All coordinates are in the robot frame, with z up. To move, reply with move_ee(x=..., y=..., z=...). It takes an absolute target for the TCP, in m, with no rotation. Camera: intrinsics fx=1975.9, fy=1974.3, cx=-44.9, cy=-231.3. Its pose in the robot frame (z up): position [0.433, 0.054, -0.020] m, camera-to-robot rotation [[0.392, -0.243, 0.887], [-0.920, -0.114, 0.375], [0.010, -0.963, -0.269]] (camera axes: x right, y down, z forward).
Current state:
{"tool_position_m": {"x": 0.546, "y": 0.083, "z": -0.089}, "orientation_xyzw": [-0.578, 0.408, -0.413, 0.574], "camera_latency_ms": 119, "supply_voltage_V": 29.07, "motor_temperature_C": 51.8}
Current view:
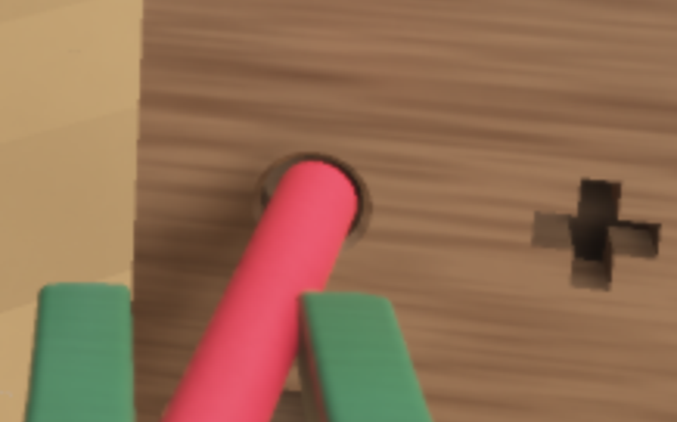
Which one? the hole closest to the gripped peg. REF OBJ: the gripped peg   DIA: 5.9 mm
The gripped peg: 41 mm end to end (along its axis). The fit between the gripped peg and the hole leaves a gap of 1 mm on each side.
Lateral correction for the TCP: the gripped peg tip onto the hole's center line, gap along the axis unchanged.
move_ee(x=0.546, y=0.083, z=-0.093)
